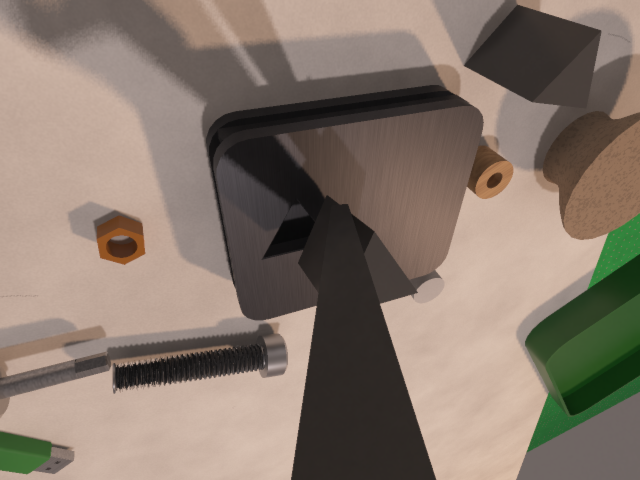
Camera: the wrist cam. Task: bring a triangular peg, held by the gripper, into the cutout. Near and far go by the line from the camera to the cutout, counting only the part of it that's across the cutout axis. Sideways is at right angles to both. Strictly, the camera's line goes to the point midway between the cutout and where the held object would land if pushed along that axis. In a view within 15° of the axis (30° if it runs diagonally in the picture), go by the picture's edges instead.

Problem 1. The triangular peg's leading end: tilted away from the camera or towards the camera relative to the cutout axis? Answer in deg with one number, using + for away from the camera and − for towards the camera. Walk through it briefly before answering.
Leading end at (330, 235)
30 mm back along its center line: (372, 276)
If it were straight, that would be at (371, 303)
The difference has a component of 19.1 px towards the camera
At about 2.28 px/mm, that's 19.1 / 2.28 = 8.4 mm
Its rear end leans asin(8.4 / 30) = 16° that way, so its leading end points away from the camera
Answer: 16
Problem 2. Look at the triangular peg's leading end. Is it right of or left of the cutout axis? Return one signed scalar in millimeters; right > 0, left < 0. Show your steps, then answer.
Leading end at (330, 235), cutout at (297, 234)
Gap along the axis ≈ 6.7 mm
Pushed straight in, it lands at (323, 223)
Its miss has a component of 28.0 px right
Scale that way ≈ 3.05 px/mm
Offset = 28.0 / 3.05 = 9.2 mm
Answer: 9.2
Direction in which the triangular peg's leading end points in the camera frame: [-0.34, -0.36, 0.87]
